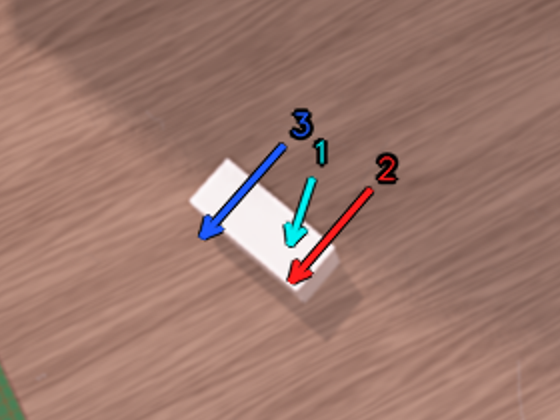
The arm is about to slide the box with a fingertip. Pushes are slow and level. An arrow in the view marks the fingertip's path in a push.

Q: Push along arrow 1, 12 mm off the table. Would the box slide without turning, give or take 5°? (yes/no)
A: no
